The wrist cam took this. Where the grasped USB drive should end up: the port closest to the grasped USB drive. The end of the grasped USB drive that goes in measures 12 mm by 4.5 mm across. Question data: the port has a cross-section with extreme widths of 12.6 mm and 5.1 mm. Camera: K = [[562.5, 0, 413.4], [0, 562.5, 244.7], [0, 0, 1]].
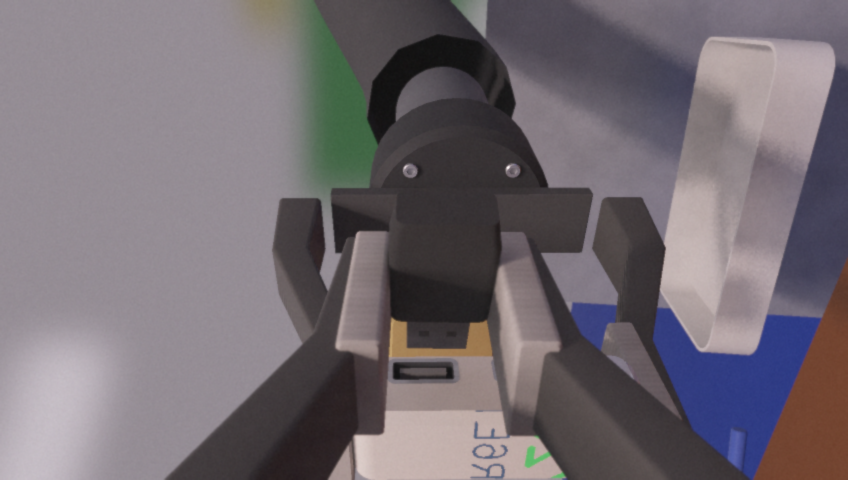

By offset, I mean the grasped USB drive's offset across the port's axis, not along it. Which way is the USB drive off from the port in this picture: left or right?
right

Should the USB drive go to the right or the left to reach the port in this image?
The left

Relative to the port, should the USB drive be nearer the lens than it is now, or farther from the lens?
Nearer

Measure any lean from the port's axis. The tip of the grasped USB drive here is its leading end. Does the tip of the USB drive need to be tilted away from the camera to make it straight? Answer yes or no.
no
